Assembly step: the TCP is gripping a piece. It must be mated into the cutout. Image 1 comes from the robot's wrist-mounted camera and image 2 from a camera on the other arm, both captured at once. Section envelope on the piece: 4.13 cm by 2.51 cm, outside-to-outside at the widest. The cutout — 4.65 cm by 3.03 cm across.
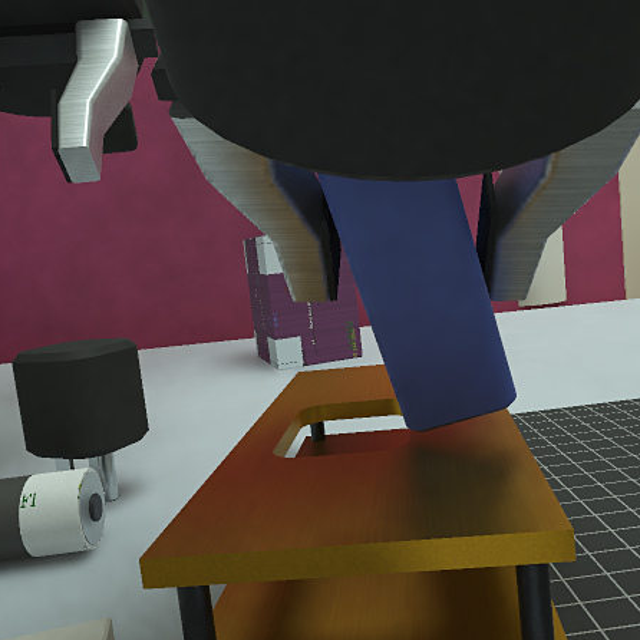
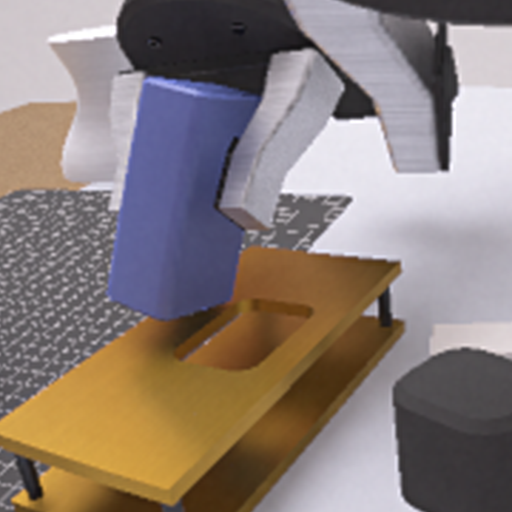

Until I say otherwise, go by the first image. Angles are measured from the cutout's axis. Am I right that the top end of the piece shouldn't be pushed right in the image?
No

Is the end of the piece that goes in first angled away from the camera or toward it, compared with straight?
away

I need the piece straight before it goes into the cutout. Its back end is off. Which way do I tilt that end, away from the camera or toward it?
Away from the camera.

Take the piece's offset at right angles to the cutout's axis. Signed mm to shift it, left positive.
27 mm
